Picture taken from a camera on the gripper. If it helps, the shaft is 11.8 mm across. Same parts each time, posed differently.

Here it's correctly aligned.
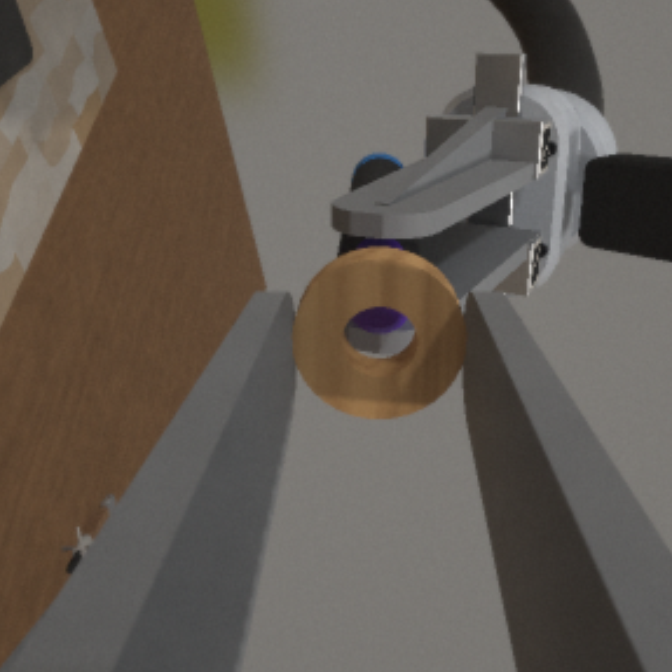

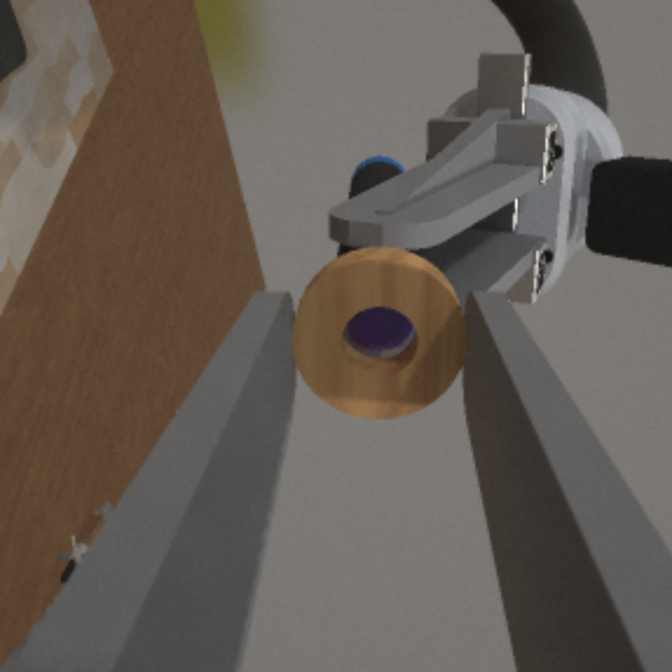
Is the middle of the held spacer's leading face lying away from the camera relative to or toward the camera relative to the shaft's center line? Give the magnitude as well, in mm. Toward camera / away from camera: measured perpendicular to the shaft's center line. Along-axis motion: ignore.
0 mm

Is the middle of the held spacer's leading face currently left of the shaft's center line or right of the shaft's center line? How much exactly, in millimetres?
0 mm

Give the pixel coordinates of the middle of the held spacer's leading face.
[379, 325]

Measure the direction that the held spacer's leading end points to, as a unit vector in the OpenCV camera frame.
[-0.01, -0.31, 0.95]

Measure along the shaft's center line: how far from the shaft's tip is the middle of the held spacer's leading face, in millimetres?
0 mm
